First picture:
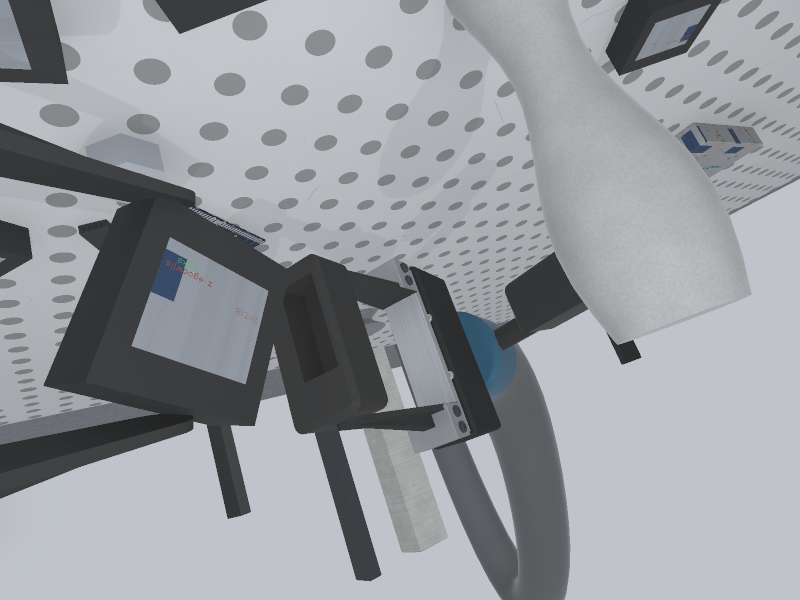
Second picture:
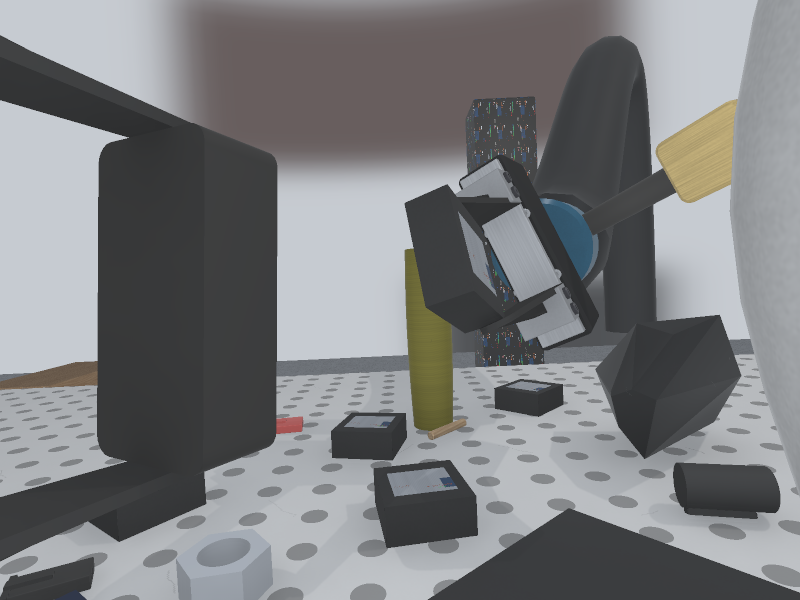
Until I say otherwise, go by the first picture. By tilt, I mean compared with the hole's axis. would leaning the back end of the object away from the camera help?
no

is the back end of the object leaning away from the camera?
yes

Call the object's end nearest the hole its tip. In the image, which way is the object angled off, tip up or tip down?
Tip down

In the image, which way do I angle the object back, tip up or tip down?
Tip up

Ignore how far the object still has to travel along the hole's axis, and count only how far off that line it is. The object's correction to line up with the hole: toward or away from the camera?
Away

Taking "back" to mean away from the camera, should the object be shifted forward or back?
back

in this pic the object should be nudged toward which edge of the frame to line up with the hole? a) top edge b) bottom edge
a

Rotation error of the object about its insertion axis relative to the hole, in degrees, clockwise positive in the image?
+19

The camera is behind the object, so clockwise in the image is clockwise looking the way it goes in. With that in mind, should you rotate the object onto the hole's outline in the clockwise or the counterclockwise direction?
Rotate it in the counterclockwise direction.

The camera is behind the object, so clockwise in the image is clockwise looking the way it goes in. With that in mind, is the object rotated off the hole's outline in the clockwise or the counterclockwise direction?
It's rotated off in the clockwise direction.

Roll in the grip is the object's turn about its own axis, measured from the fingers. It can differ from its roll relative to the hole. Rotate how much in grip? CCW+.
-8°

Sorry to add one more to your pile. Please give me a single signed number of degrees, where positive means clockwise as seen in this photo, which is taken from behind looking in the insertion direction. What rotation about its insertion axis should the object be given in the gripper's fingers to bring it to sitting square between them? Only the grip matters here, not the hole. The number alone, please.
8
